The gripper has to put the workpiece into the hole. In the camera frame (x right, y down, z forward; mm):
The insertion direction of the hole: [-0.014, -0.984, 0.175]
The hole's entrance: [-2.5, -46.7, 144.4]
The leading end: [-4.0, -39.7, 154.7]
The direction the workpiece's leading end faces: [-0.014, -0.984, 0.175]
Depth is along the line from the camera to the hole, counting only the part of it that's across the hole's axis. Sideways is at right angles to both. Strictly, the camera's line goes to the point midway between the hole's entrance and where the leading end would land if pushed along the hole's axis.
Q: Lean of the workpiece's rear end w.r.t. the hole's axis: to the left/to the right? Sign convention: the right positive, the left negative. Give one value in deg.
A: 0
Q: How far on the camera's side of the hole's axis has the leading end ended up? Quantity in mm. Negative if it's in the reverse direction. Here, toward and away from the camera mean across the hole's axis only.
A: -11
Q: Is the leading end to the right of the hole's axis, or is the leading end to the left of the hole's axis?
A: left
